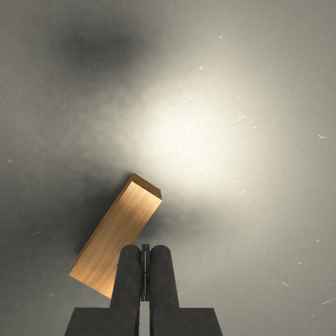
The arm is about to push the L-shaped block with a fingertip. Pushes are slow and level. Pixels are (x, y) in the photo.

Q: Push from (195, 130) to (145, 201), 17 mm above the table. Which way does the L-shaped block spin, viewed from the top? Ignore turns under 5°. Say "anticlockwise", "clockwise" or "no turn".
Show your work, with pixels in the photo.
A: In the photo, it goes mostly down.
The center of mass is at (117, 240).
The push's line passes through the center of mass.
Pushing down, through the center of mass, slides it with almost no turn.
Answer: no turn
